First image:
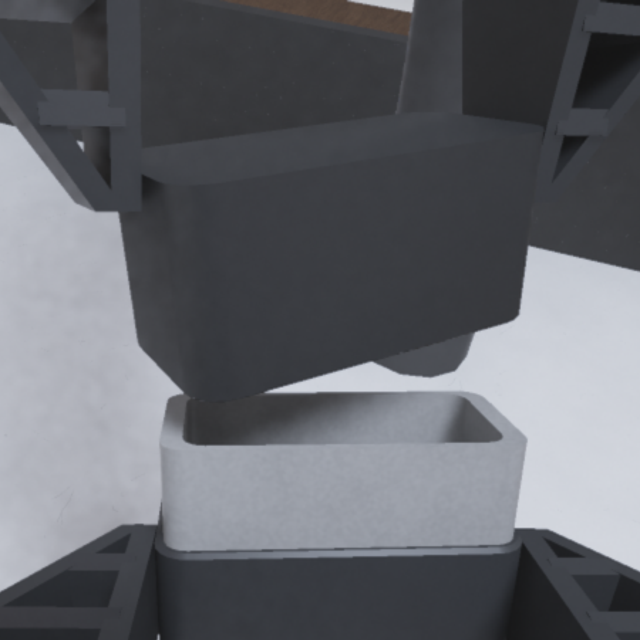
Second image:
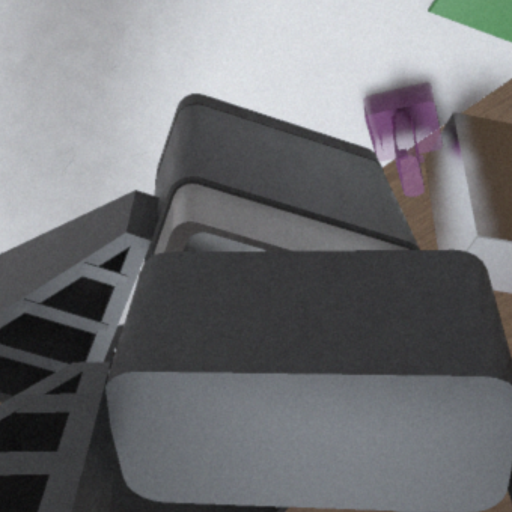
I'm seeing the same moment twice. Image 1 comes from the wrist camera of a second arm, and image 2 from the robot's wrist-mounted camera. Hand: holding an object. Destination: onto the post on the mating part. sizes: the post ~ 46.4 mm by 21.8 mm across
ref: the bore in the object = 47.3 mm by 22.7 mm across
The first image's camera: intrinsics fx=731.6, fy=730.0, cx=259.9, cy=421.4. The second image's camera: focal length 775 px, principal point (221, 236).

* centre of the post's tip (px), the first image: (335, 417)
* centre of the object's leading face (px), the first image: (330, 326)
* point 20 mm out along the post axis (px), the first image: (343, 268)
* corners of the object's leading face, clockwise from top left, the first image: (127, 336), (419, 268), (535, 316), (199, 412)
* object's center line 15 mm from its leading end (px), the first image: (330, 217)
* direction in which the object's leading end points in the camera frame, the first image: [0.05, 0.87, 0.50]
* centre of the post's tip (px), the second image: (289, 310)
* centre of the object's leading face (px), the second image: (310, 317)
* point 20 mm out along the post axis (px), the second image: (301, 388)
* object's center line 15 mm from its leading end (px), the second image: (308, 390)
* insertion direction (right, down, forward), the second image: [-0.01, -0.48, 0.88]
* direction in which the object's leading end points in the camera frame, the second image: [0.11, -0.59, 0.80]
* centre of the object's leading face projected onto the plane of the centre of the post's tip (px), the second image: (302, 278)
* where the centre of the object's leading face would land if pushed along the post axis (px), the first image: (327, 401)
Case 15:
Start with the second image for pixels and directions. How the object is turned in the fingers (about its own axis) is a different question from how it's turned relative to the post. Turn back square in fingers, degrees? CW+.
+5°
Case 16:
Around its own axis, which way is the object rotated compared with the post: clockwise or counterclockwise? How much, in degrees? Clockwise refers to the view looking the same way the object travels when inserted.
24° counterclockwise
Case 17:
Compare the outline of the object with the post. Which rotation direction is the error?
Counterclockwise
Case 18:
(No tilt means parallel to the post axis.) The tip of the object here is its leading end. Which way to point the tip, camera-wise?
Away from the camera.
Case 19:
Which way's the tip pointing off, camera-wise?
Toward the camera.
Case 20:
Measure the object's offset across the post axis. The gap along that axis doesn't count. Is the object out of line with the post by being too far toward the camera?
Yes
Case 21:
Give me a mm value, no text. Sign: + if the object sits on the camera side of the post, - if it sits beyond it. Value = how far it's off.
5.8
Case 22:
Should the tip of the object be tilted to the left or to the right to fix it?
The tip should be tilted to the left.
